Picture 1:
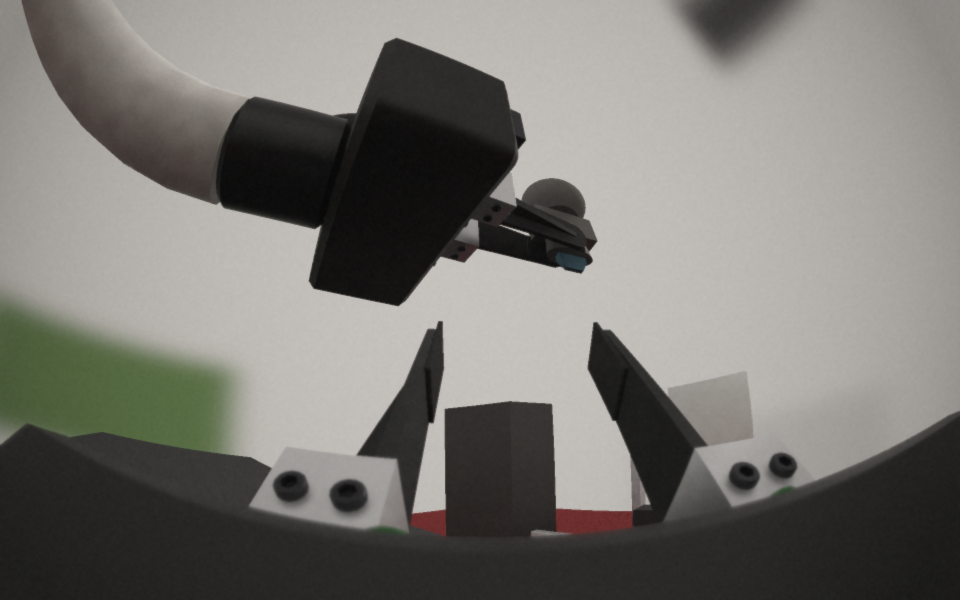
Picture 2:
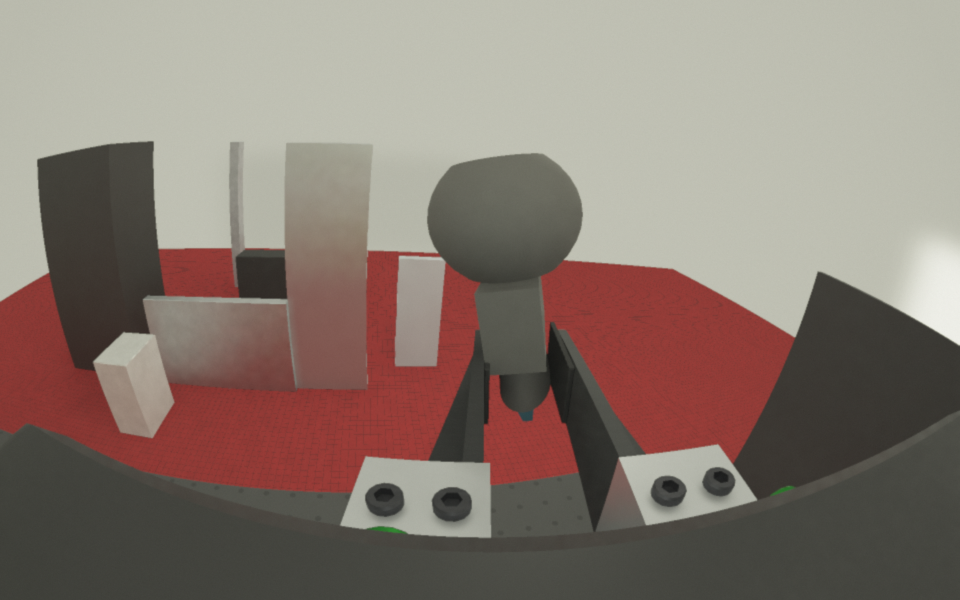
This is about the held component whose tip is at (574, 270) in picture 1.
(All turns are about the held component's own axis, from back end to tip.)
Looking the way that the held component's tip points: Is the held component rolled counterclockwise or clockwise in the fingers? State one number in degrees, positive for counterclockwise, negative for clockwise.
-8
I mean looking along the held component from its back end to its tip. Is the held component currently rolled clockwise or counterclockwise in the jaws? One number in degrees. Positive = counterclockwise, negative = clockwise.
-8
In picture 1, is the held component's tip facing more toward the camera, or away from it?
toward
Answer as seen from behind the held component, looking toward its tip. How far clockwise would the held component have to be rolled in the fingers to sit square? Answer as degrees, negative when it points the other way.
-8
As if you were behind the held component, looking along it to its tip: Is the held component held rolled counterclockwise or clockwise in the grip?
clockwise
